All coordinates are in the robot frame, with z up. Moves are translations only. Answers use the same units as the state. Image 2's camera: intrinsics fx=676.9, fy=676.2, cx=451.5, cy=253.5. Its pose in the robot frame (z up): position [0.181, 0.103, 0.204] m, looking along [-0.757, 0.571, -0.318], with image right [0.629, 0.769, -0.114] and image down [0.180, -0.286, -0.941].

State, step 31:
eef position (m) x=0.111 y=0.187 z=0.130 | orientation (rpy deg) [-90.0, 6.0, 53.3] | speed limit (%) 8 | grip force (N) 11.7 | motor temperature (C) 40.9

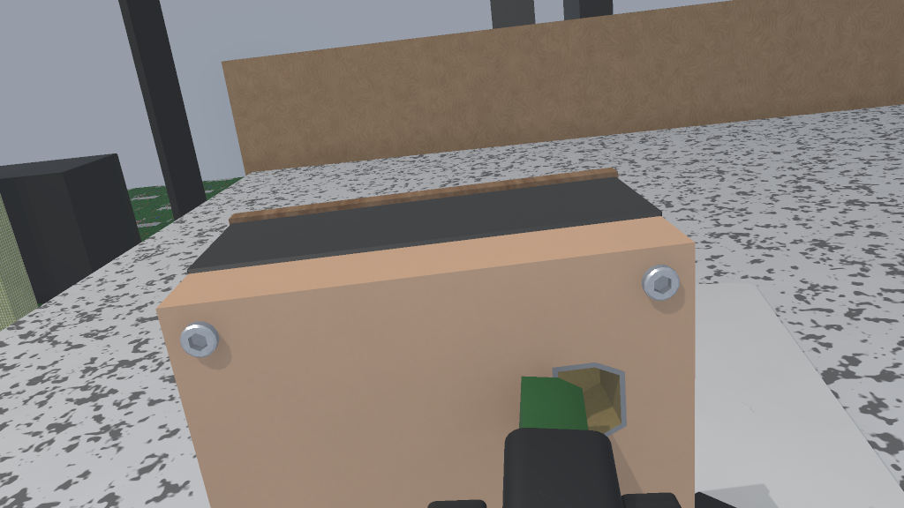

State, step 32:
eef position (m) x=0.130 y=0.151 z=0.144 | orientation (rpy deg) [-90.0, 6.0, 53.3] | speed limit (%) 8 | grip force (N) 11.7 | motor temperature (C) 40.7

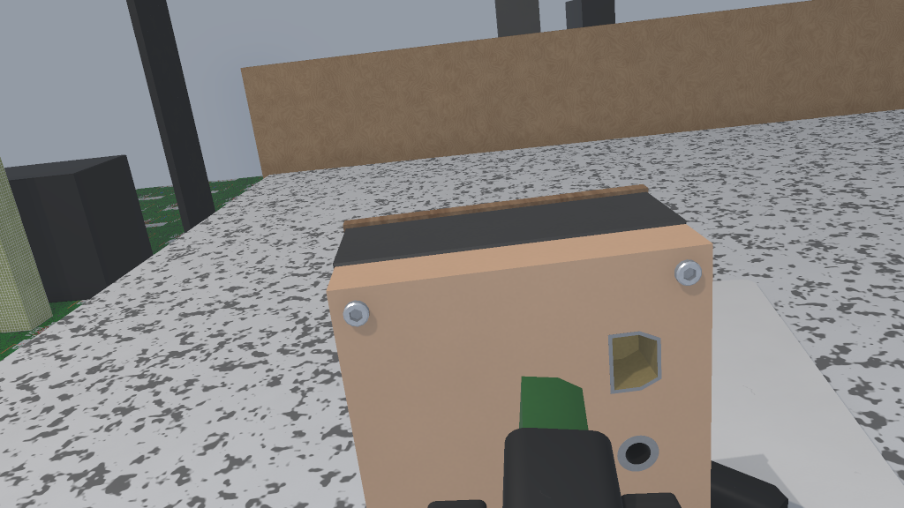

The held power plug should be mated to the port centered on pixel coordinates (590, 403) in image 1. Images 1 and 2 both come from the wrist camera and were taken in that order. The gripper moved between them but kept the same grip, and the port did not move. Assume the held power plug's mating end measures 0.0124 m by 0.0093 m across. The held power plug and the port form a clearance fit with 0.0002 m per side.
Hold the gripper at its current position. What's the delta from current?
x=0.000 y=0.000 z=0.000
